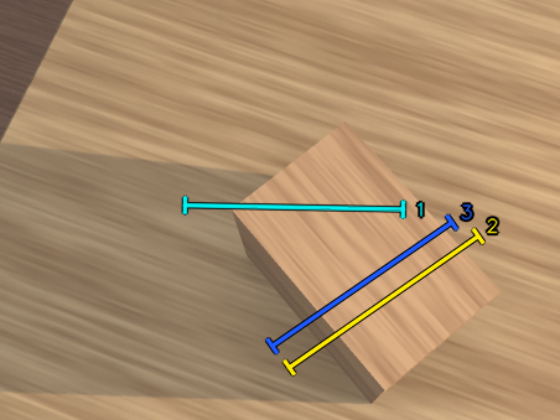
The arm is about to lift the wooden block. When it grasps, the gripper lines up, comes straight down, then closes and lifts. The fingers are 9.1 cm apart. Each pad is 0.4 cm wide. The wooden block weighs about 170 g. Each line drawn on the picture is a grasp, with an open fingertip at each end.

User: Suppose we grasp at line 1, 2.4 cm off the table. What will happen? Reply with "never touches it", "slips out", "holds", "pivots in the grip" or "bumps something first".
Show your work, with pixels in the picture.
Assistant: Open fingertips: [185, 205] and [403, 209]
Way in: clear.
The fingers overlap it by 4.0 cm from their tips.
They meet a corner or a slope.
That's too steep for friction to hold.
Answer: slips out
